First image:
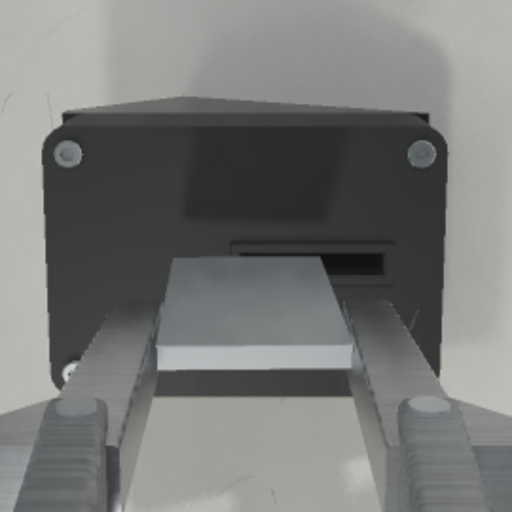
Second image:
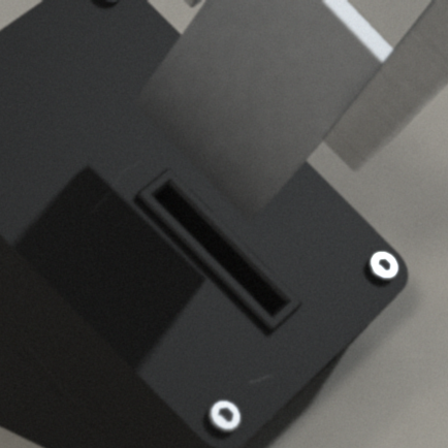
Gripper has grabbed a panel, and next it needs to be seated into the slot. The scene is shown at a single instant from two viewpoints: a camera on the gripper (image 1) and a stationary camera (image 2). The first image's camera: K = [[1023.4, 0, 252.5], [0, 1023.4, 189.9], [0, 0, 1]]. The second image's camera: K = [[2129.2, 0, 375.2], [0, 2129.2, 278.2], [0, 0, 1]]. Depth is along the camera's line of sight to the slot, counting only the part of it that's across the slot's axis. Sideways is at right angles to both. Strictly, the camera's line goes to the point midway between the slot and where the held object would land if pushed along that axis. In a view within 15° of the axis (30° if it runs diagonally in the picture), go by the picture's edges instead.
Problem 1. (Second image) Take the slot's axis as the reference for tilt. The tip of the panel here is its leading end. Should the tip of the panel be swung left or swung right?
It should be swung right.
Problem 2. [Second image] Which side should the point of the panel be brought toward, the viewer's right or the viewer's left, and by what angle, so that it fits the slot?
The viewer's right, 2°
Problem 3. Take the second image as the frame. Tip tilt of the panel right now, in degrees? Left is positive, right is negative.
+2°
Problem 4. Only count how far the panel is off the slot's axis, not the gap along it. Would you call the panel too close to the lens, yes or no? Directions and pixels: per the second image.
No
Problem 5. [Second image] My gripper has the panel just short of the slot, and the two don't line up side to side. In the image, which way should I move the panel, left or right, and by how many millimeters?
Right, 12.5 mm
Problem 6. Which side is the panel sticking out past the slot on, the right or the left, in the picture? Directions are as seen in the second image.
left
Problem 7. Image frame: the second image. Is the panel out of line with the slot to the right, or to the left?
left
